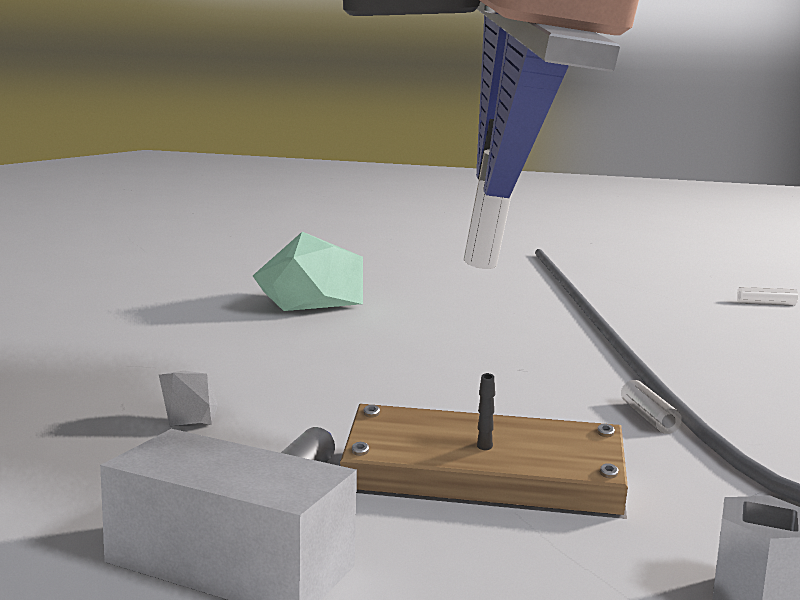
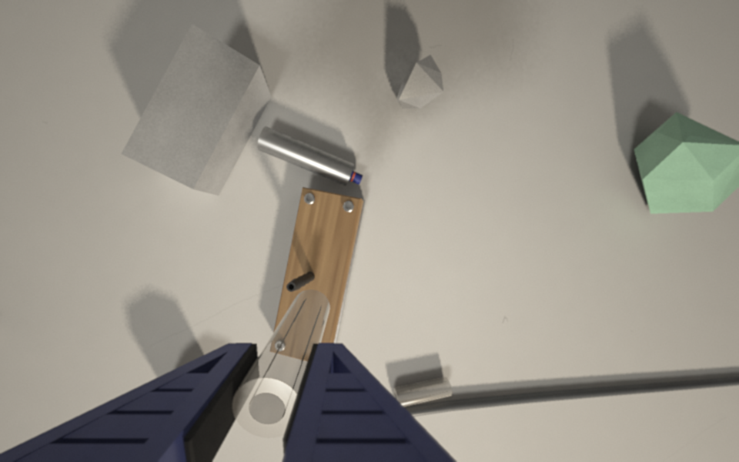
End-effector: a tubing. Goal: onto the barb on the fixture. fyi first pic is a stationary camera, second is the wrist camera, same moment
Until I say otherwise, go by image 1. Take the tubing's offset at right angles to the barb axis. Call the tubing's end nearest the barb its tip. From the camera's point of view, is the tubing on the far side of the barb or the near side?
The far side
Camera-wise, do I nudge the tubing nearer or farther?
nearer
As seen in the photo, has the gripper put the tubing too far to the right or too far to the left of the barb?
It has put it too far to the left.
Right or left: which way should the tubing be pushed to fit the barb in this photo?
It should be pushed to the right.
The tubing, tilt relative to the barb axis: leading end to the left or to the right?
left
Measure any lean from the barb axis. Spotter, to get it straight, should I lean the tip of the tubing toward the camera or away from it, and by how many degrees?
Away from the camera, 6.8°
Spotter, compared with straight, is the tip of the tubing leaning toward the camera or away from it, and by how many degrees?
Toward the camera, 6.8°
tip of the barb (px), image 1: (487,376)
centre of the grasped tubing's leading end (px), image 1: (480,262)
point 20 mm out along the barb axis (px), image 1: (490,320)
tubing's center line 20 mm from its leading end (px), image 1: (492,201)
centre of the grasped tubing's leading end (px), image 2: (311,306)
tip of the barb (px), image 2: (291,287)
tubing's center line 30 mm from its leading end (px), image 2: (277,385)
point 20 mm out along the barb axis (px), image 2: (268,299)
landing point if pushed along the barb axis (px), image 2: (333,285)
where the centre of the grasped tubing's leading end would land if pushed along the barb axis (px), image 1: (476,346)
